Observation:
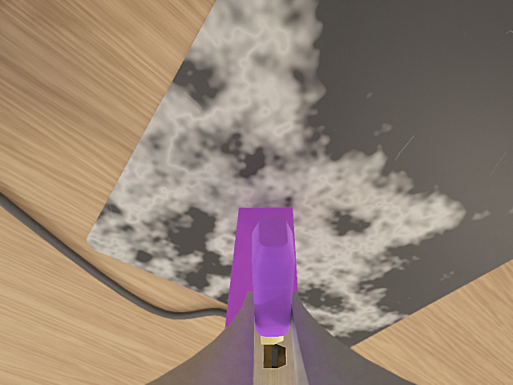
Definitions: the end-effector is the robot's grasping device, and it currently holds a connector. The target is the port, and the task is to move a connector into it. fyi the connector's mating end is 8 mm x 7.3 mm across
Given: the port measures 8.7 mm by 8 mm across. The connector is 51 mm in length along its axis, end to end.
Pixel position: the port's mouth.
(274, 355)
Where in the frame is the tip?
(271, 332)
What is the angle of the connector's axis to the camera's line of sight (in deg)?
26.1
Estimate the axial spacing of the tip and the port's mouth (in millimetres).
15.8
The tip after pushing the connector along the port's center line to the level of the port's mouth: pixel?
(272, 355)
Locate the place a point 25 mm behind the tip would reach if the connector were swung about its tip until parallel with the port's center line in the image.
(269, 287)
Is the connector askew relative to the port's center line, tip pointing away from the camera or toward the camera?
away
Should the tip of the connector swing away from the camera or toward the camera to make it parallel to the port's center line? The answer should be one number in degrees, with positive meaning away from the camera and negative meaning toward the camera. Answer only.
-2.9
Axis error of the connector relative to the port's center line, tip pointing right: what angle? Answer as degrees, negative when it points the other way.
-1.4
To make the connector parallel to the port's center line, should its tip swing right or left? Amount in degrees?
1.4 degrees right
